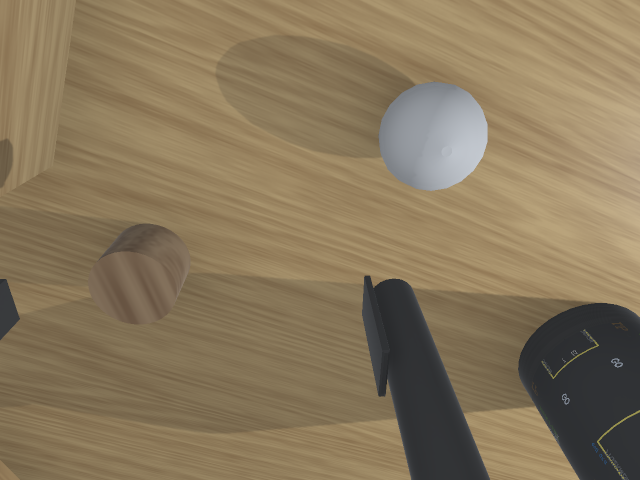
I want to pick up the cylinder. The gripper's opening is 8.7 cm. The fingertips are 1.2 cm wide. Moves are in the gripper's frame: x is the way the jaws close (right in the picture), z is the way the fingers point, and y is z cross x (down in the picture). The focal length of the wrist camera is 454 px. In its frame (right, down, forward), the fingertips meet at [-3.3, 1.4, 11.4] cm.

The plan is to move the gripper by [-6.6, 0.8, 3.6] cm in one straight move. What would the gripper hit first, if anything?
Nothing

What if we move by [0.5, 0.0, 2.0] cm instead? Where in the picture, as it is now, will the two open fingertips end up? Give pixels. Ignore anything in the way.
[69, 260] and [370, 258]

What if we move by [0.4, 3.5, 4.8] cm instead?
[123, 305] and [352, 302]

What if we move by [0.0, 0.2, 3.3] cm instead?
[75, 245] and [350, 244]

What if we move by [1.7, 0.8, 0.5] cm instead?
[98, 314] and [421, 310]

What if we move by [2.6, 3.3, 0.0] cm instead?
[140, 396] and [445, 390]

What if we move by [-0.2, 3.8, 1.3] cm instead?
[65, 379] and [345, 374]

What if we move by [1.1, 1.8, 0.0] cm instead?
[77, 356] and [400, 351]
